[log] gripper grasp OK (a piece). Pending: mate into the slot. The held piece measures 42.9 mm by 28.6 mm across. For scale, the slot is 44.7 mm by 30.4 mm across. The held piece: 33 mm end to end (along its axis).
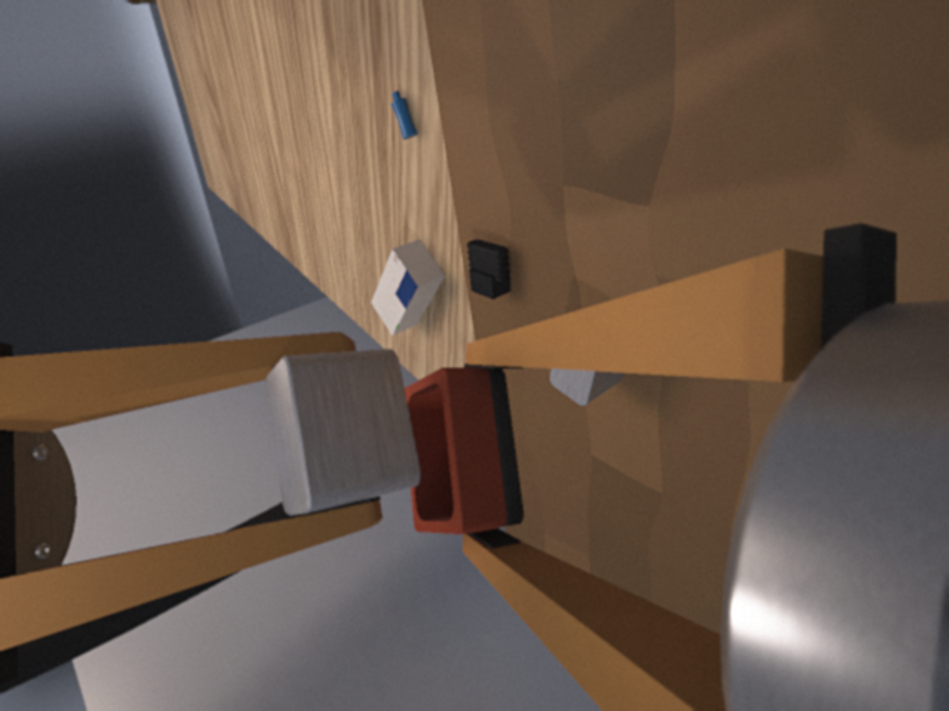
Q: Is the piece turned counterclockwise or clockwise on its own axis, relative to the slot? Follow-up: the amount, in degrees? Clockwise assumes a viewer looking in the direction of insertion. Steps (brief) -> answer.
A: Across its leading end, its midline runs from (379,359) to (403,486)
Matched to the slot, that would run from (379,358) to (403,486)
So it's rolled about 1° counterclockwise
Answer: counterclockwise, 1°
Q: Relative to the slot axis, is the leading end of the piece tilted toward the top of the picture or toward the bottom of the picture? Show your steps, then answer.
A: Leading end at (391,421)
30 mm back along its center line: (296,436)
If it were straight, that would be at (293,426)
The difference has a component of 10.4 px toward the bottom of the picture
At about 3.47 px/mm, that's 10.4 / 3.47 = 3.0 mm
Its tail end leans asin(3.0 / 30) = 6° that way, so its leading end points toward the top of the picture
Answer: up
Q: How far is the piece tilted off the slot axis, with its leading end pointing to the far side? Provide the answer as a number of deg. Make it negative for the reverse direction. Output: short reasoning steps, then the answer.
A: If it were straight, the piece would be seen about 69° from end-on
It's seen about 65° from end-on
Its tail end leans 69 - 65 = 4° to the near side, so its leading end points to the far side
Answer: 4
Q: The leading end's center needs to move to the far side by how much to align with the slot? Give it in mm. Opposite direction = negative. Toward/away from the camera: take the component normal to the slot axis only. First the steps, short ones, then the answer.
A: Leading end at (391,421), slot at (428,453)
Gap along the axis ≈ 15.1 mm
Pushed straight in, it lands at (434,419)
Its miss has a component of 7.5 px to the near side
Scale that way ≈ 1.24 px/mm
Offset = 7.5 / 1.24 = 6.0 mm
Answer: 6.0
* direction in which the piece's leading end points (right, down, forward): [0.82, -0.08, 0.56]
